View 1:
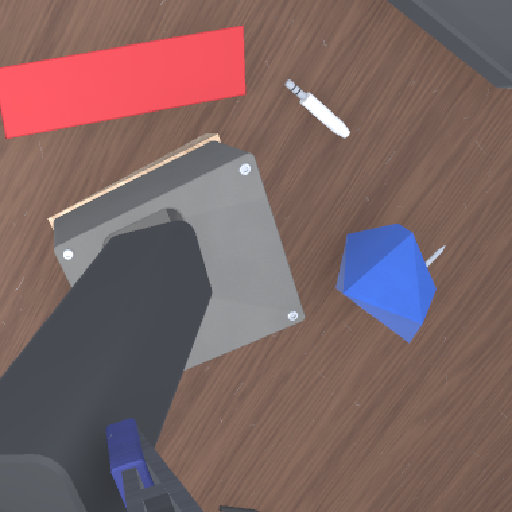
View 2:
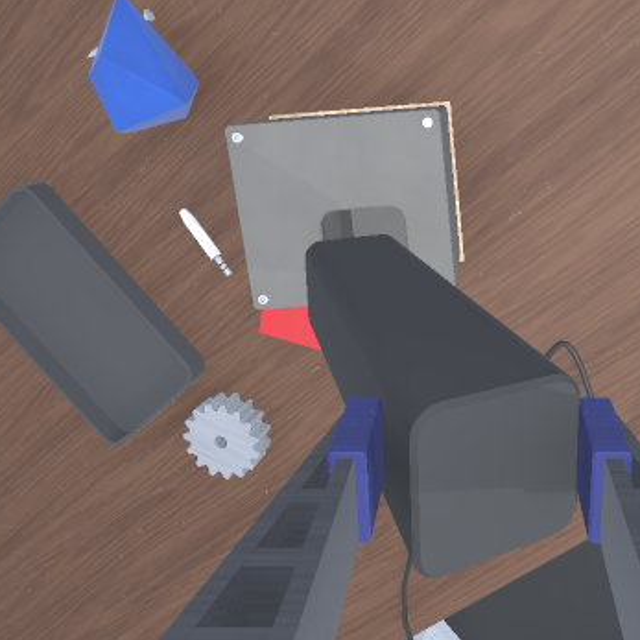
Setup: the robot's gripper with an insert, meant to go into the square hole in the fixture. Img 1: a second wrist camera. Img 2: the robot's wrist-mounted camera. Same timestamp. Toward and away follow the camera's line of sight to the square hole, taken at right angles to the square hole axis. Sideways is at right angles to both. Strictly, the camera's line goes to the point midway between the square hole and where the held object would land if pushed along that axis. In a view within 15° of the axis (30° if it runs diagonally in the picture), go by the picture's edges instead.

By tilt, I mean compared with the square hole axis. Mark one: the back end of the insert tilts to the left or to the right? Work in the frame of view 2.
right
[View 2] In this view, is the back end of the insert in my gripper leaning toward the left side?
No
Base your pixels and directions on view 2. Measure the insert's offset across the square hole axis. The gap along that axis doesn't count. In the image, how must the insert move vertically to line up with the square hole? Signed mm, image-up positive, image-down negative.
+5.0 mm
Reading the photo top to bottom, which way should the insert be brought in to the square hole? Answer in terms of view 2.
Toward the top
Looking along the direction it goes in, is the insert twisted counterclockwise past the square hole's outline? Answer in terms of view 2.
No.
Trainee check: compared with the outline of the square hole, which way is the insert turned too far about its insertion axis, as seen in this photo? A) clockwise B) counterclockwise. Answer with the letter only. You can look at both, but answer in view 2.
A
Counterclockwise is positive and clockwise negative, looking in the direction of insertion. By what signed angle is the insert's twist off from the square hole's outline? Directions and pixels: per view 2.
-4.5°
